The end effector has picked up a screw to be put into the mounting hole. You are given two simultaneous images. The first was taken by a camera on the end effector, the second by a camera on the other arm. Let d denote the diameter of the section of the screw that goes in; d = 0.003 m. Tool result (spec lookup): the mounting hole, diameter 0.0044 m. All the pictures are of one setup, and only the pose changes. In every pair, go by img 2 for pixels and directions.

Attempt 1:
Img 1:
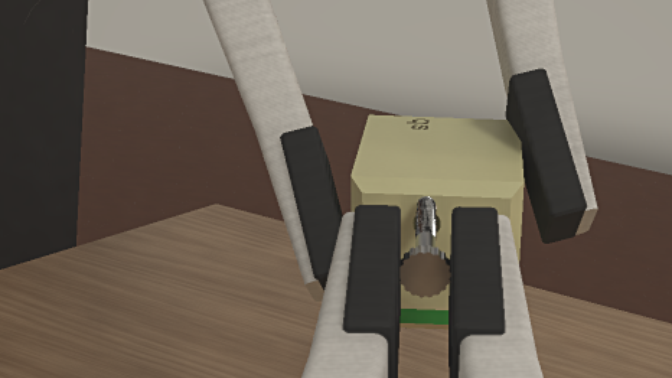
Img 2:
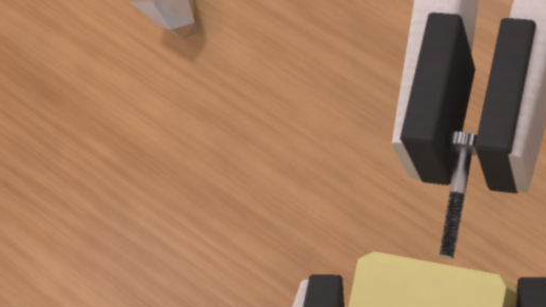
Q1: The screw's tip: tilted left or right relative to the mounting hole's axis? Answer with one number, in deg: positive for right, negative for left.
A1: 2
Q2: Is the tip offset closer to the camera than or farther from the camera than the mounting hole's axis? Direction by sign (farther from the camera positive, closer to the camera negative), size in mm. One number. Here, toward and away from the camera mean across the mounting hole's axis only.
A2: -3.6
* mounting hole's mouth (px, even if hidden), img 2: (448, 267)
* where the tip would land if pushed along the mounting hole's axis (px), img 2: (444, 264)

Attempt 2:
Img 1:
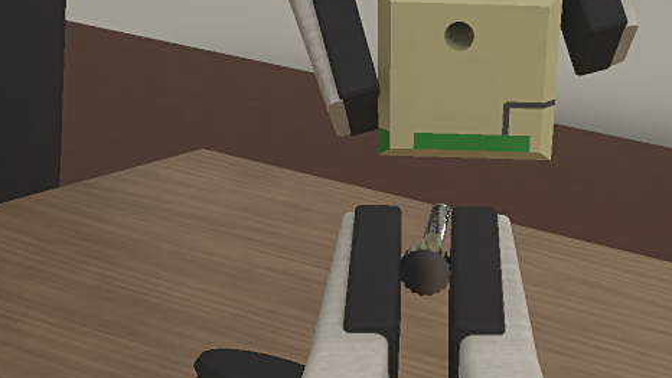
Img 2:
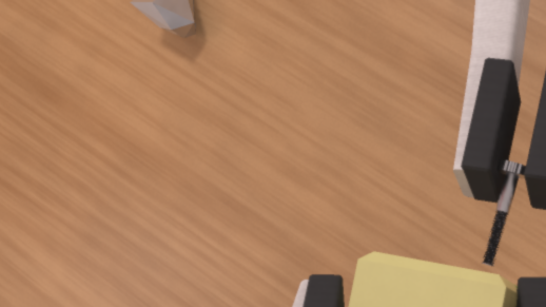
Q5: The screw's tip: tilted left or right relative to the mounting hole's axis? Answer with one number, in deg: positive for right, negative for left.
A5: -4
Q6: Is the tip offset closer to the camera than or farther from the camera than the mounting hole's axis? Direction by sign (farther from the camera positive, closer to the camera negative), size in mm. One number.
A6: 25.5
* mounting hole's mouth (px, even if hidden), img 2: (448, 267)
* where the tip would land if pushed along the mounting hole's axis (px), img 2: (484, 281)
